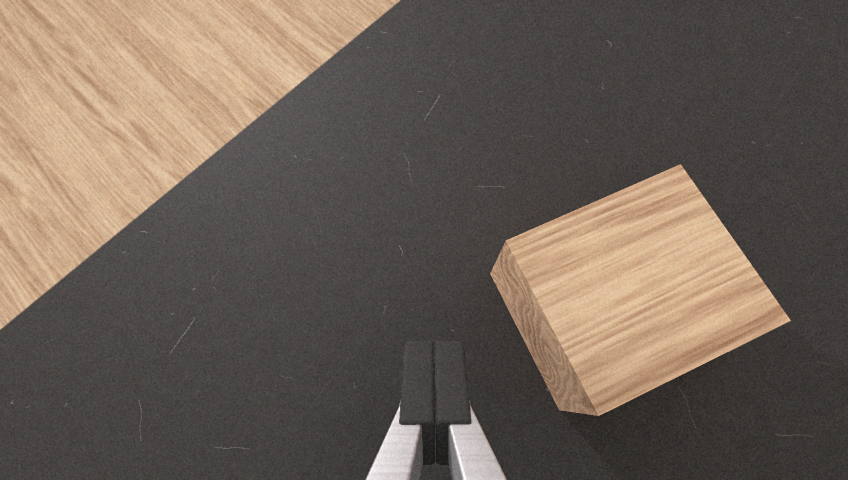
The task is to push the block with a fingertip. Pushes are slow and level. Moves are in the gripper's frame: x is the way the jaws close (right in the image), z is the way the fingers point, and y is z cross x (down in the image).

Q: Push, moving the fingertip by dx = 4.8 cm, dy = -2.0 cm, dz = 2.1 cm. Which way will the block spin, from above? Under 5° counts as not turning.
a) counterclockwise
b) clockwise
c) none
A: b

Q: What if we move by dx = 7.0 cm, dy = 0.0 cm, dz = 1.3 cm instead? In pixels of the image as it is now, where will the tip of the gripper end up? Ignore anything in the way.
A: (628, 333)

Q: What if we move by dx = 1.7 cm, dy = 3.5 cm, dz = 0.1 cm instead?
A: (480, 429)

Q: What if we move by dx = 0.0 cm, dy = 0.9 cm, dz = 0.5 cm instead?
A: (434, 371)

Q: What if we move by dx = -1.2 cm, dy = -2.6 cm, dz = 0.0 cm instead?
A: (394, 298)

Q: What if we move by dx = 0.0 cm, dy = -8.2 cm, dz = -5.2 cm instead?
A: (432, 191)

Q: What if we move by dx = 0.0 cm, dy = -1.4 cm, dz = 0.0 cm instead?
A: (434, 328)

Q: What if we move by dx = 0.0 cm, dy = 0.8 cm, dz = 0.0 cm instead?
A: (434, 378)
